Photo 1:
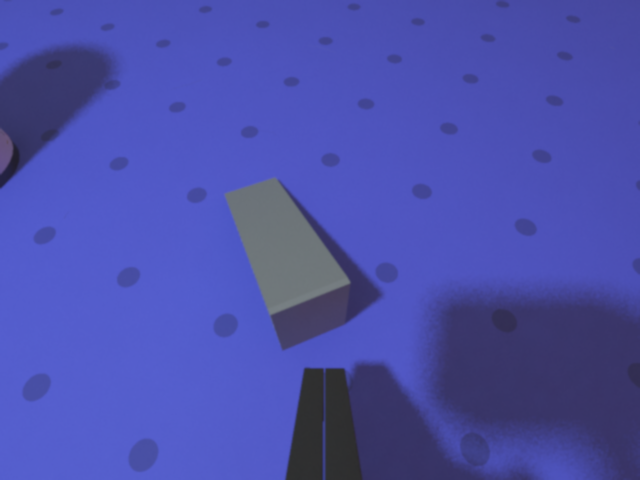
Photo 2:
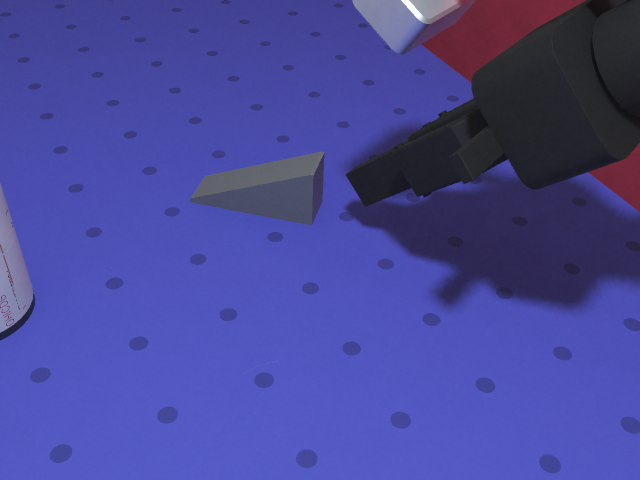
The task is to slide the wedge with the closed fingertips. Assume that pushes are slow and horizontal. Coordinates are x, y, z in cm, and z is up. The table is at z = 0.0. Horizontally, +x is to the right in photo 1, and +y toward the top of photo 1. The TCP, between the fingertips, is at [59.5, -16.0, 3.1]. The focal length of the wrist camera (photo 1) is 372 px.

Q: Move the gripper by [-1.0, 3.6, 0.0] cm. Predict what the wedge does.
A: It slides along with almost no turn.

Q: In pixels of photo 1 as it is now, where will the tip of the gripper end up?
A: [292, 279]

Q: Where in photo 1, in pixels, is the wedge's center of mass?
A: [285, 261]

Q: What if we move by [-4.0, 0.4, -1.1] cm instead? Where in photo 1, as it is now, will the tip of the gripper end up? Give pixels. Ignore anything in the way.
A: [184, 396]

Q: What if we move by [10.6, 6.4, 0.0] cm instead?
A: [627, 203]

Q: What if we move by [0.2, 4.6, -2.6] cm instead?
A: [327, 284]
